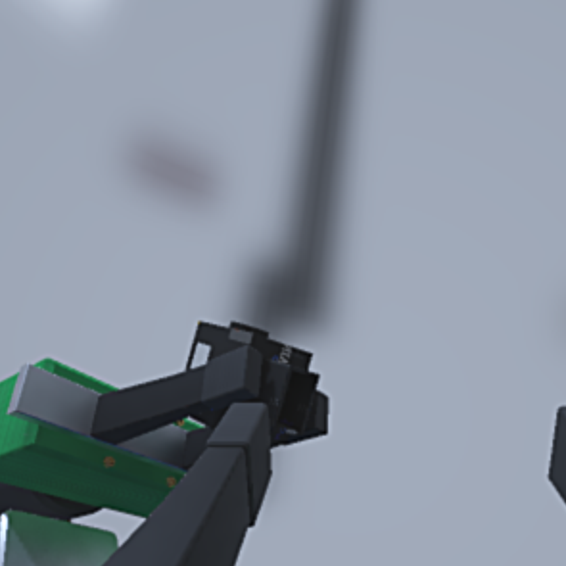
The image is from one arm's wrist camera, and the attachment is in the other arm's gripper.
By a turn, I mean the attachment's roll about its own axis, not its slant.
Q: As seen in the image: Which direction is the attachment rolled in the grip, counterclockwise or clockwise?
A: Counterclockwise

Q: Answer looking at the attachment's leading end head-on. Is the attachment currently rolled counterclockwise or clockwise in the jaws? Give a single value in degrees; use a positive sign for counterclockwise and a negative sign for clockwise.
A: 13

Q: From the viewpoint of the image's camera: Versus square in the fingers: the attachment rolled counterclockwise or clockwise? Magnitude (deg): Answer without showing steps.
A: Counterclockwise, 13°
